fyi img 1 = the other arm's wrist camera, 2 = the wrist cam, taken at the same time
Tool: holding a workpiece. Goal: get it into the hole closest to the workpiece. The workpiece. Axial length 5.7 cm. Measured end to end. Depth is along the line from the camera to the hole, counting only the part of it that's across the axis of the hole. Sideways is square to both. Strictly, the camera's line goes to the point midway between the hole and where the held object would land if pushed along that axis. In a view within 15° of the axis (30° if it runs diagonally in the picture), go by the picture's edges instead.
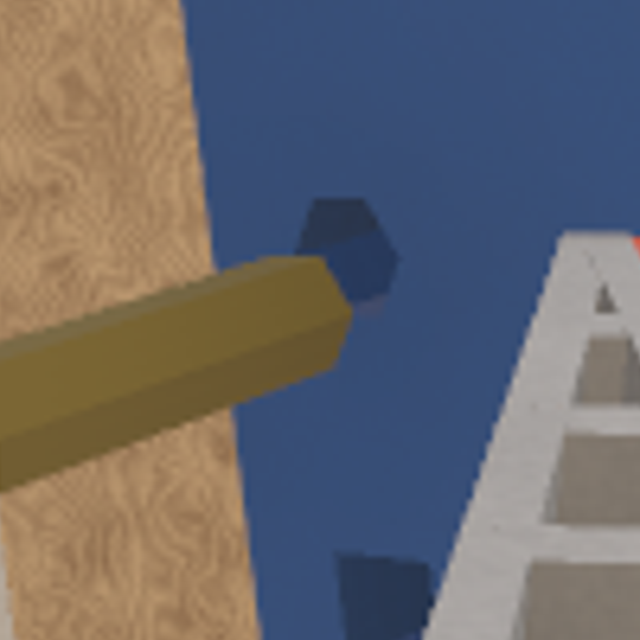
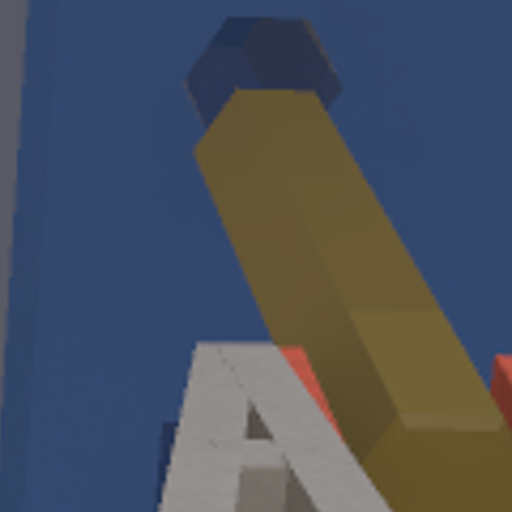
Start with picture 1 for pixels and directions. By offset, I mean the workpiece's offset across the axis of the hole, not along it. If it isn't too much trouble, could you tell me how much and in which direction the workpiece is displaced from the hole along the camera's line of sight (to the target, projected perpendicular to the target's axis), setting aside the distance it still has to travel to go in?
0.9 mm away from the camera

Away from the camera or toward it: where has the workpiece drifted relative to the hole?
Away from it

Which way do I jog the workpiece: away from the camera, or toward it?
toward

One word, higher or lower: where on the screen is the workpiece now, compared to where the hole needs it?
lower

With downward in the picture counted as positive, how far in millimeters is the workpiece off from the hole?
+2.8 mm
